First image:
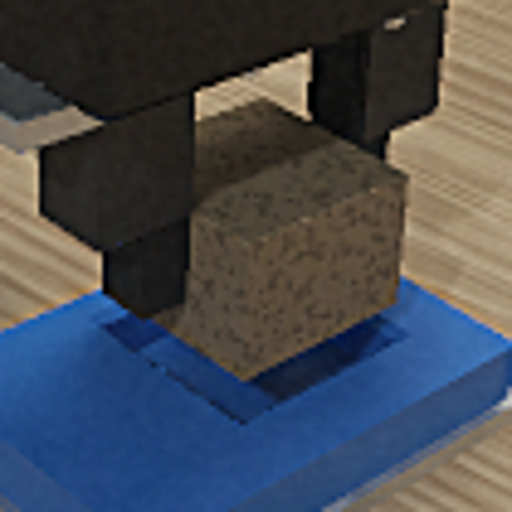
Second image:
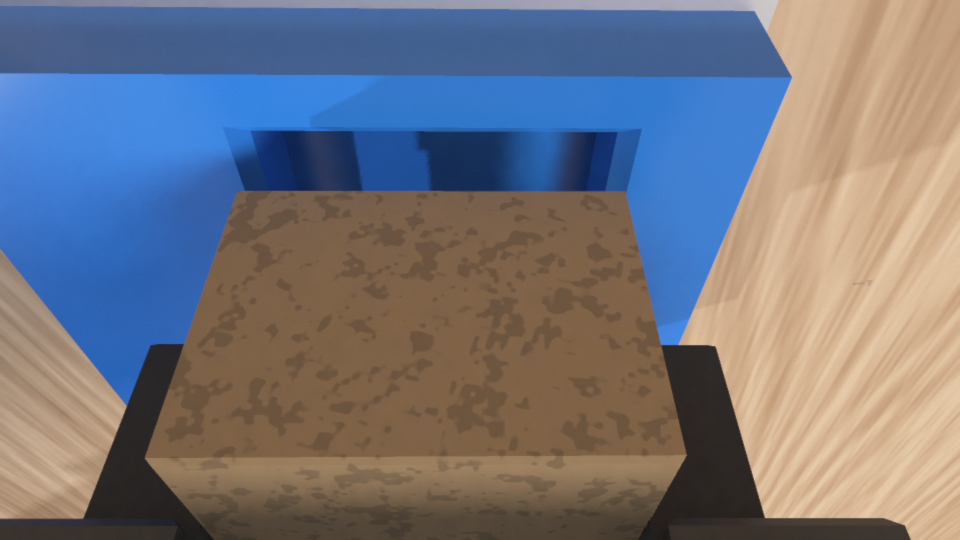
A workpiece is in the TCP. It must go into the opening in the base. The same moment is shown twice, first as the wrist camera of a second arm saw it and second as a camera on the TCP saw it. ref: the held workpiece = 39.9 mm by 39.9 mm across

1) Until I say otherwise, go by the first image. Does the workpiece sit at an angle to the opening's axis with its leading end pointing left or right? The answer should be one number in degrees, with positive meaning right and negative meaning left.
0
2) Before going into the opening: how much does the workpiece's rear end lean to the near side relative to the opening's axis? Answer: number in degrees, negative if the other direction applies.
0
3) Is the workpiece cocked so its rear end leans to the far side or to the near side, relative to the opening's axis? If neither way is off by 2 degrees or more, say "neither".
neither
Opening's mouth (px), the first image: (250, 326)
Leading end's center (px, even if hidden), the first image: (251, 297)
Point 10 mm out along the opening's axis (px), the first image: (251, 284)
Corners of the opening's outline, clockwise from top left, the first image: (100, 318), (257, 248), (397, 334), (242, 416)
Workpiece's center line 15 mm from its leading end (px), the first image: (254, 232)
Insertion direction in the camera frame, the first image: [-0.11, 0.82, 0.56]
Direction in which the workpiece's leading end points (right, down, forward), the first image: [-0.11, 0.83, 0.55]
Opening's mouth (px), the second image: (440, 265)
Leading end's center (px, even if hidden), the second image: (439, 306)
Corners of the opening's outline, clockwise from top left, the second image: (246, 141), (620, 143), (575, 351), (314, 351)
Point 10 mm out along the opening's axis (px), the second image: (437, 326)
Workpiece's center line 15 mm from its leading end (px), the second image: (435, 413)
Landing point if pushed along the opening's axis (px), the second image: (440, 265)
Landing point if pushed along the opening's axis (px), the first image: (250, 326)
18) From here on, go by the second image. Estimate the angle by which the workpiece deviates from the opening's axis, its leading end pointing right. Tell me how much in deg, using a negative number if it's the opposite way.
0
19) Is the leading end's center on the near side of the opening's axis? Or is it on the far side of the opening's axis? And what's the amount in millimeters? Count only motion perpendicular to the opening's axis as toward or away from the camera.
0.0 mm
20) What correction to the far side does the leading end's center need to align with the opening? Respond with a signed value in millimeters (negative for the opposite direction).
0.0
